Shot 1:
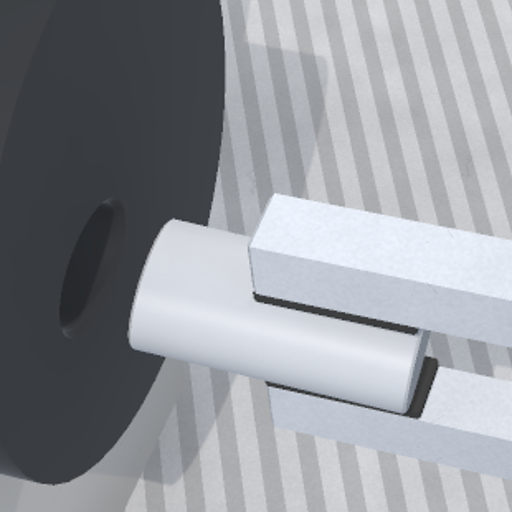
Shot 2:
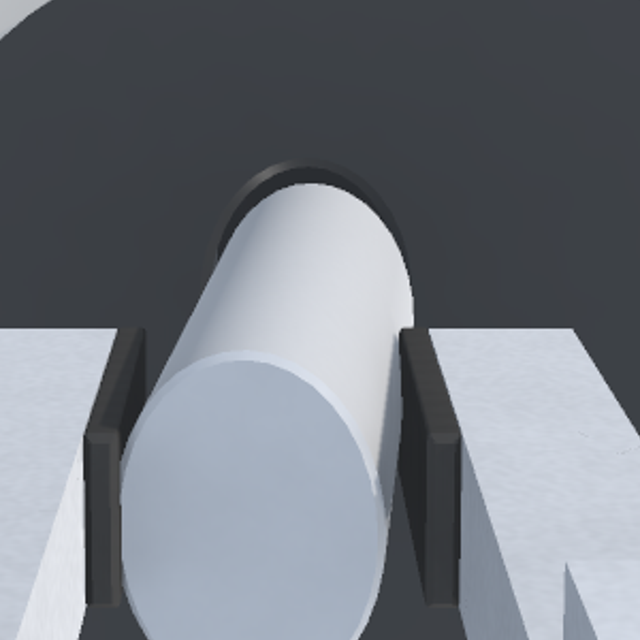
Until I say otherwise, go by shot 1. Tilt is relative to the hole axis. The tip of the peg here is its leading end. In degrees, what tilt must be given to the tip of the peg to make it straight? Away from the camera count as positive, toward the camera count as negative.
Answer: +7.2°

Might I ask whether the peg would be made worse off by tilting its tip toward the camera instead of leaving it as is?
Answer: Yes

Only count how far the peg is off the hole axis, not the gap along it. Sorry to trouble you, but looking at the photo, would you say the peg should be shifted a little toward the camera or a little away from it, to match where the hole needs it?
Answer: away

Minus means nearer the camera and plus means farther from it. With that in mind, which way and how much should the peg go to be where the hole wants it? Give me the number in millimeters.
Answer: +1 mm

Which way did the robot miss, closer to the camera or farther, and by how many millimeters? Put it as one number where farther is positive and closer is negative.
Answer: -1 mm
